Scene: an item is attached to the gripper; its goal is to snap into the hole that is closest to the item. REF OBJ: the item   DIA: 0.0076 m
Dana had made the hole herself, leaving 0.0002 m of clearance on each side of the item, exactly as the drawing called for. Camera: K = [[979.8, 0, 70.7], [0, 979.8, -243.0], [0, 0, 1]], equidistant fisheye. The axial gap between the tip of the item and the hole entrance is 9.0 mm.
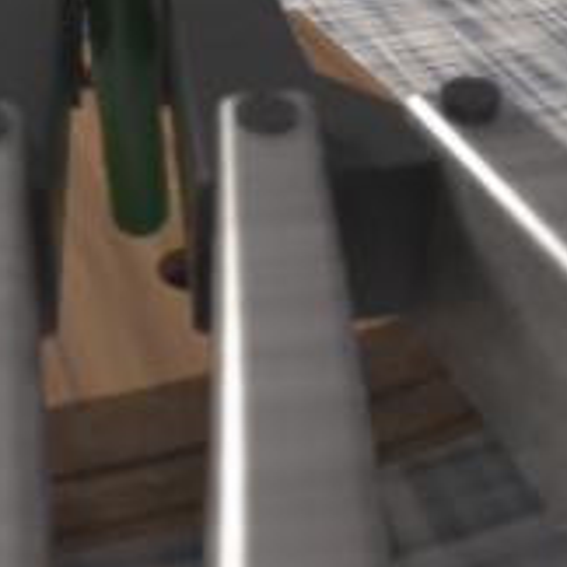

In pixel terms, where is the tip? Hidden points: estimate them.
(141, 231)
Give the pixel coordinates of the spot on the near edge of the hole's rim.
(192, 287)
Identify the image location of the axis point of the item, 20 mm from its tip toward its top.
(128, 97)
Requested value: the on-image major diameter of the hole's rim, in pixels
61
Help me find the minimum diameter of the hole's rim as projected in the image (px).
37
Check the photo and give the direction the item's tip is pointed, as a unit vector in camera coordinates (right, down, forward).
[0.11, 0.98, 0.17]
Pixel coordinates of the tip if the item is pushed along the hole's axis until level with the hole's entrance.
(142, 283)
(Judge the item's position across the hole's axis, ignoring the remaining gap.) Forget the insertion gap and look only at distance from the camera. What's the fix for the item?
Move it away from the camera.
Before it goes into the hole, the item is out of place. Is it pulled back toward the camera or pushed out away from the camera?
Pulled back
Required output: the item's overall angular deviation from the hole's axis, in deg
4
